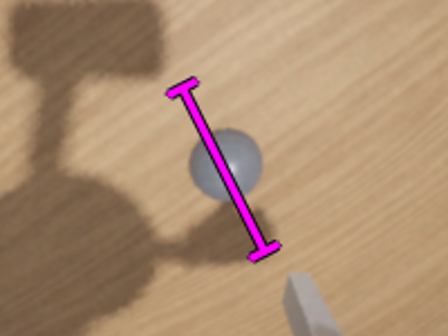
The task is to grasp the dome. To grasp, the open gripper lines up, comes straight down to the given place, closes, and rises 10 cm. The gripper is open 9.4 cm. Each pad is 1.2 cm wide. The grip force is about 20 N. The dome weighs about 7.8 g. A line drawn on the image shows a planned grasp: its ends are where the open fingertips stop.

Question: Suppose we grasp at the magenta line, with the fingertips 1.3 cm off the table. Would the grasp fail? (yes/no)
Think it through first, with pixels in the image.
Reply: Open fingertips: (182, 88) and (264, 251)
Way in: clear.
The fingers overlap it by 0.6 cm from their tips.
They meet a corner or a slope.
That's too steep for friction to hold.
Answer: yes
